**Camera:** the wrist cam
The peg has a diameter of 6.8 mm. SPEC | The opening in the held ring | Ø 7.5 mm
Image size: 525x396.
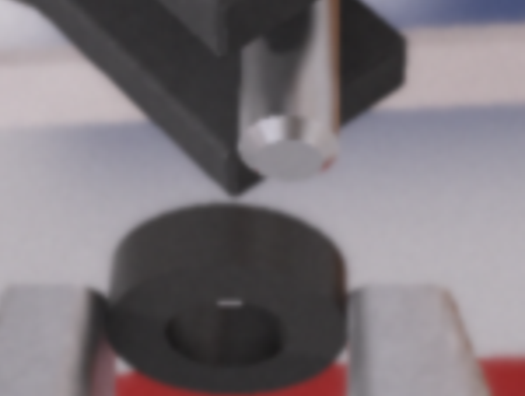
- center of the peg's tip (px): [289, 161]
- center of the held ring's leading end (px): [229, 269]
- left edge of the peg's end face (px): [254, 160]
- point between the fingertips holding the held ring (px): [229, 325]
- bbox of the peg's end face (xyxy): [254, 139, 323, 182]
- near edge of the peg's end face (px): [290, 139]
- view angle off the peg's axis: 52°
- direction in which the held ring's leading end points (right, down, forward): [0.00, -0.84, 0.54]
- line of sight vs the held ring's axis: 56°
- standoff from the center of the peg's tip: 10 mm
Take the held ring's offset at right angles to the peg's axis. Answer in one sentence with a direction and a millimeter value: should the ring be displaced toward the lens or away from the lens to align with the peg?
It should be displaced 2 mm away from the lens.
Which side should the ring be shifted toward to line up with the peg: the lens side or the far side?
the far side
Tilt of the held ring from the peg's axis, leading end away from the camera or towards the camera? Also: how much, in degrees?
0°
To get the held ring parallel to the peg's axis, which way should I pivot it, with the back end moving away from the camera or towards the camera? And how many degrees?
0°
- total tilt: 0°
